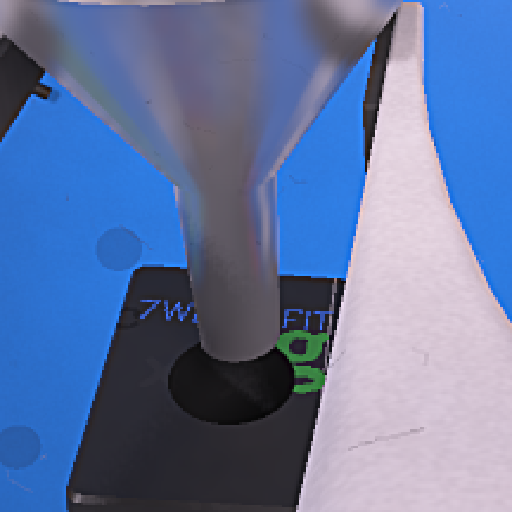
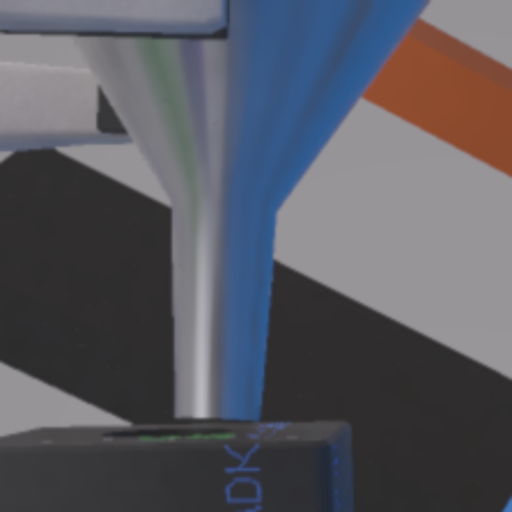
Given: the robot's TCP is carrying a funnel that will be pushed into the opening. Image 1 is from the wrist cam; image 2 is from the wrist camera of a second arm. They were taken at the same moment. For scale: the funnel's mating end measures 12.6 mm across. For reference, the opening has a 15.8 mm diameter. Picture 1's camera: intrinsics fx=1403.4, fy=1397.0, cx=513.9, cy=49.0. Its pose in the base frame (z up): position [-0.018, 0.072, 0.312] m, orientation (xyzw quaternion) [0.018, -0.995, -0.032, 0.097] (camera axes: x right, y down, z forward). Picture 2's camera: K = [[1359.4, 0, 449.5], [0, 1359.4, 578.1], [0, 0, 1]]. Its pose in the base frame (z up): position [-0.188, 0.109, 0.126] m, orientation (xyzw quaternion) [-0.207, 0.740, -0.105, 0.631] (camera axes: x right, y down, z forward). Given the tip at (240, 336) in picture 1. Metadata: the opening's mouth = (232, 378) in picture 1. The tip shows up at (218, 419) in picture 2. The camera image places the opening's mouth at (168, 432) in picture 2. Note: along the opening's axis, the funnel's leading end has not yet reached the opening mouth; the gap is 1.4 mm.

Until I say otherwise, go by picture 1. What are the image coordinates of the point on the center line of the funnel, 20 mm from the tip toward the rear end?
(228, 207)
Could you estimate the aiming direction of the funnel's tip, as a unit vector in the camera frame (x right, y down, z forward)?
[-0.01, 0.89, 0.46]
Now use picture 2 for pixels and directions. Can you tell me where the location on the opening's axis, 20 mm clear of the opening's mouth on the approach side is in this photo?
(158, 264)
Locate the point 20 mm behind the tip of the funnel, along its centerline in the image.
(223, 253)
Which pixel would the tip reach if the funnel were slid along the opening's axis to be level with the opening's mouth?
(218, 431)
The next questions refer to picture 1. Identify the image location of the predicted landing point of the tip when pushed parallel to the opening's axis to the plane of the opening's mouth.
(240, 344)
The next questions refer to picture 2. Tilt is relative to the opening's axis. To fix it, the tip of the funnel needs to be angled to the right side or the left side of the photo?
It needs to be angled to the right side.
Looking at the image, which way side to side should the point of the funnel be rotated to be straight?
Right
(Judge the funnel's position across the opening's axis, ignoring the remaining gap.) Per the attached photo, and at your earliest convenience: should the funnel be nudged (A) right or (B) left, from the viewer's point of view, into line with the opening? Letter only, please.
B
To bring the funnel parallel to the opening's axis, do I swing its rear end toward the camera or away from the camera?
Toward
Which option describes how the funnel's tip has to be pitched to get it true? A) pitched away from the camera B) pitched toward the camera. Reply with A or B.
A
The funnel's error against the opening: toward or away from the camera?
Toward
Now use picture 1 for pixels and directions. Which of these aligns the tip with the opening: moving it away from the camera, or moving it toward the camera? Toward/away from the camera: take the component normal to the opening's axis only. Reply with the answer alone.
Toward
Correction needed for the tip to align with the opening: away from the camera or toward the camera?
Toward
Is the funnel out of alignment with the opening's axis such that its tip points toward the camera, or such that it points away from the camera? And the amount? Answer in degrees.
4.2 degrees toward
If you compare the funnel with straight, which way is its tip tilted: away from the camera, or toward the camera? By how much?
Toward the camera, 4.2 degrees
